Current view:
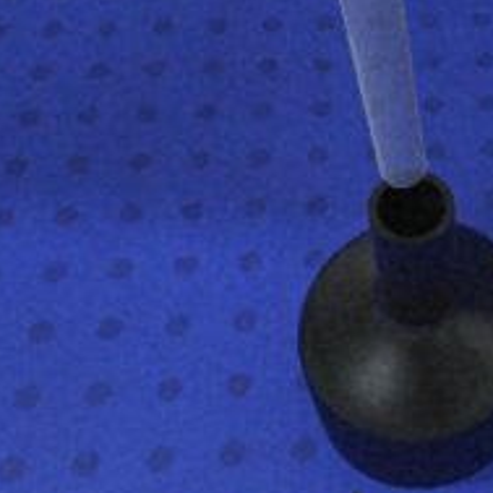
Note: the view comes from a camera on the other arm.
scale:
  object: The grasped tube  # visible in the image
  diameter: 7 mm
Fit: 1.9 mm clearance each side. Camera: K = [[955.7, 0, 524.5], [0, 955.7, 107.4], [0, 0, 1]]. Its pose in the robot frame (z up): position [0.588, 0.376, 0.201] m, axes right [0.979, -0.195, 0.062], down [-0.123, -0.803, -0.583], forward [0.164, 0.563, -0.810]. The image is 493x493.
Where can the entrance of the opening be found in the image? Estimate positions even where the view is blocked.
(411, 206)
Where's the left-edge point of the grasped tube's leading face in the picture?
(379, 169)
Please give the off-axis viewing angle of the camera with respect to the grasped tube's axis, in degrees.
29 degrees
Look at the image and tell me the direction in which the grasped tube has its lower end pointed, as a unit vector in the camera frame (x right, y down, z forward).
[-0.02, 0.54, 0.84]
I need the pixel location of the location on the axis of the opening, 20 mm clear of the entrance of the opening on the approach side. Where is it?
(406, 135)
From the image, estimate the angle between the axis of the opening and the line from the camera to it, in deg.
30 degrees
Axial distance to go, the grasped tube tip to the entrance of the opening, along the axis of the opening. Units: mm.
10 mm
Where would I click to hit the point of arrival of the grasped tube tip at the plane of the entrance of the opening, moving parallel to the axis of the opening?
(405, 200)
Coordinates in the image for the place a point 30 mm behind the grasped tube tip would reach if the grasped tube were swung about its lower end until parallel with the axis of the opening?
(393, 38)
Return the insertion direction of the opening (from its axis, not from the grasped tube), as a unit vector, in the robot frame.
[0.00, 0.00, -1.00]
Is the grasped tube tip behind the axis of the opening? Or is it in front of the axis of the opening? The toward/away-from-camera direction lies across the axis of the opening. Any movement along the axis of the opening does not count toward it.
behind
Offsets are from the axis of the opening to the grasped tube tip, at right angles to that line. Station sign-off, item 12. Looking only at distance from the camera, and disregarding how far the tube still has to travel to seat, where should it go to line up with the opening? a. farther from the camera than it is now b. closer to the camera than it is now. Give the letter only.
b
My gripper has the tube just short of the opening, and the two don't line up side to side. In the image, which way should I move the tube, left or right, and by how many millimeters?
Right, 1 mm
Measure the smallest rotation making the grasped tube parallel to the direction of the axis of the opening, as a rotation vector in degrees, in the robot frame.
[-3, 3, 0]
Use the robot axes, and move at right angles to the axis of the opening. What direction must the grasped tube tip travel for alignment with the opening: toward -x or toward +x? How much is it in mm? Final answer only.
+x, 1 mm
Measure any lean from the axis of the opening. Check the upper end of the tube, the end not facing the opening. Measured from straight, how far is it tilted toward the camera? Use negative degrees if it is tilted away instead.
3°
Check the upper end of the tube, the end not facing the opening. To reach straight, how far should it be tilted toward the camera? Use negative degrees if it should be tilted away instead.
-3°
